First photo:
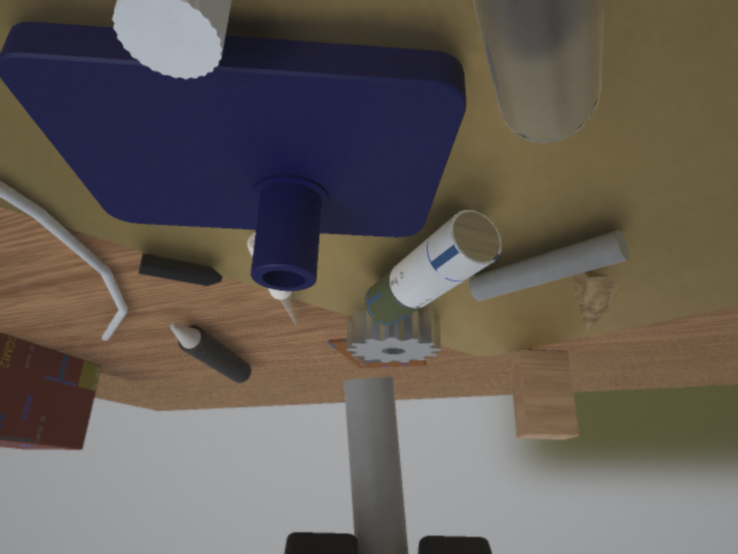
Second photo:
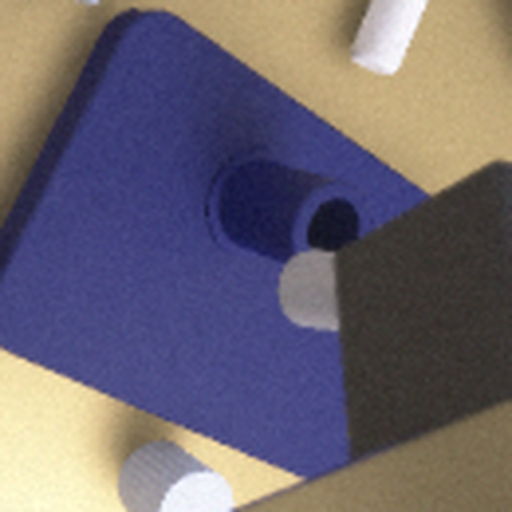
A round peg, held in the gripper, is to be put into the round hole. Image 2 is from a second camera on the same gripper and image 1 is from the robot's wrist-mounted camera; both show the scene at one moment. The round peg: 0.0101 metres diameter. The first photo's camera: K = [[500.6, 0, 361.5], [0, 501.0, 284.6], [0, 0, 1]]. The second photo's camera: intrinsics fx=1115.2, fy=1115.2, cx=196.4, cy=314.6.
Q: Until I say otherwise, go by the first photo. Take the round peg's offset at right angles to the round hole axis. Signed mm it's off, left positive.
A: -20 mm
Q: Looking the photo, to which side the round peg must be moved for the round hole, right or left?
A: Left
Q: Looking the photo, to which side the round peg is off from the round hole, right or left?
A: Right
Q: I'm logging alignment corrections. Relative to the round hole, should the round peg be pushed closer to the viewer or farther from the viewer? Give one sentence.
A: It should be pushed farther from the viewer.
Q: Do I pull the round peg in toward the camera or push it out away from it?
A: Push it out away from the camera, 13 mm.
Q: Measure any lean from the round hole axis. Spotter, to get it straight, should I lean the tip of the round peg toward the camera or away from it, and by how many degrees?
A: Away from the camera, 9.6°
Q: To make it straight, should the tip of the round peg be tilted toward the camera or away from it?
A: The tip should be tilted 9.6° away from the camera.
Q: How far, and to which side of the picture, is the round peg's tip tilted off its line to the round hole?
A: 6.7° to the left
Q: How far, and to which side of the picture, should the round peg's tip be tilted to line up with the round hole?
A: 6.7° to the right
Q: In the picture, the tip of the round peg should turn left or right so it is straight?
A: right
